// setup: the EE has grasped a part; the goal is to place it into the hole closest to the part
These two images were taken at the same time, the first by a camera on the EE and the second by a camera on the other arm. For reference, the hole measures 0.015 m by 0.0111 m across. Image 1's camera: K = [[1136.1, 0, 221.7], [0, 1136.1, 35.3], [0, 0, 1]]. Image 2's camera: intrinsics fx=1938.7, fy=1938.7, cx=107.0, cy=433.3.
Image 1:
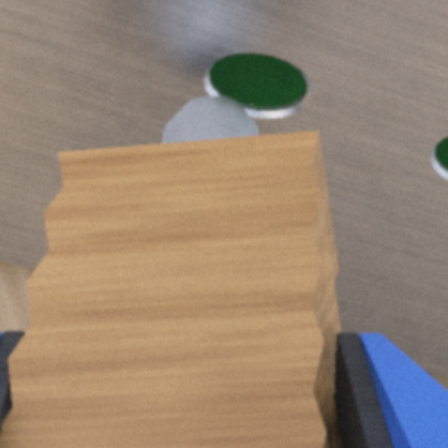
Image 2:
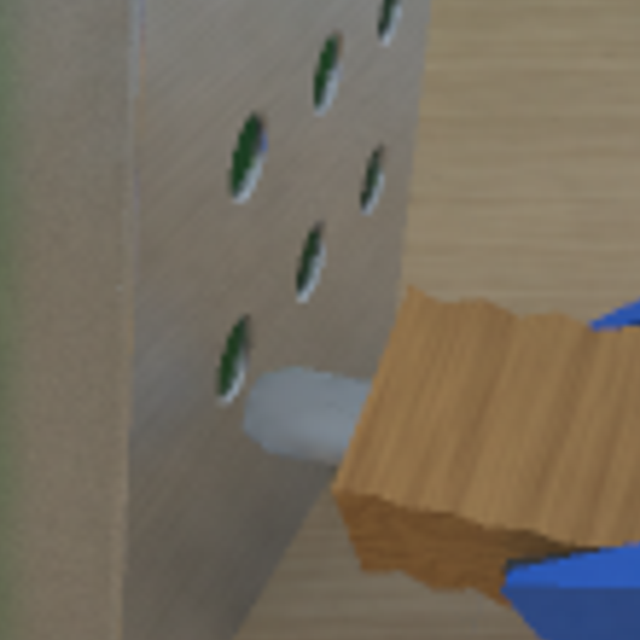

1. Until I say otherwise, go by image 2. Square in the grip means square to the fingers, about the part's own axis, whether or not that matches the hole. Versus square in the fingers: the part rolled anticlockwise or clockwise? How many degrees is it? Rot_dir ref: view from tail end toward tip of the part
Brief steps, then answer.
Across its tip, its midline runs from (243, 430) to (265, 377)
Square in the fingers, that would run from (242, 427) to (266, 380)
So it's rolled about 11° anticlockwise
Answer: Anticlockwise, 11°
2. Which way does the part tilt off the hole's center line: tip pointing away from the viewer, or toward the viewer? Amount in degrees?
Away, 6°
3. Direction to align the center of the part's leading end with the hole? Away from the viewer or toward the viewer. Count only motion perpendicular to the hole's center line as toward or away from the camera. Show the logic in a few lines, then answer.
Image 2: tip at (254, 403), hole at (235, 359)
Image 1: tip at (212, 113), hole at (258, 86)
Let g be the gap along the axis, d the offset away from image 2's camera, and s the offset downward in image 2
s ≈ 5.5 mm
In image 2 it looks 3.9 mm out along the axis: 0.97 g + 0.26 d = 3.9
In image 1 it looks -6.7 mm across the axis (right is positive): 0.54 d - 0.84 s = -6.7
Solving: g = 5.1 mm, d = -3.9 mm
Answer: Away
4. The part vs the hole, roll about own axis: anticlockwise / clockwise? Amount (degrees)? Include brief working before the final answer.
Across its tip, its midline runs from (243, 430) to (265, 377)
Matched to the hole, that would run from (241, 417) to (267, 391)
So it's rolled about 35° anticlockwise
Answer: Anticlockwise, 35°
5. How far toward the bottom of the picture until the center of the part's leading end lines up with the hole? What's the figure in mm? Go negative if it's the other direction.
-5.5
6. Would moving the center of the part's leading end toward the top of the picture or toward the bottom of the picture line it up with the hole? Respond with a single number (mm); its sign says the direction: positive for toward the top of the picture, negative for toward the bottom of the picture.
5.5
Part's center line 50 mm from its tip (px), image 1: (184, 424)
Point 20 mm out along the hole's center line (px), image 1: (264, 194)
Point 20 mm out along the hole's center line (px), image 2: (372, 387)
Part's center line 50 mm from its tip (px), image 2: (611, 479)
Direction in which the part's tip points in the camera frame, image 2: [-0.89, -0.20, 0.41]
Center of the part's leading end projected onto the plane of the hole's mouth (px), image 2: (220, 396)
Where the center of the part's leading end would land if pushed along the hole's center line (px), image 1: (211, 87)
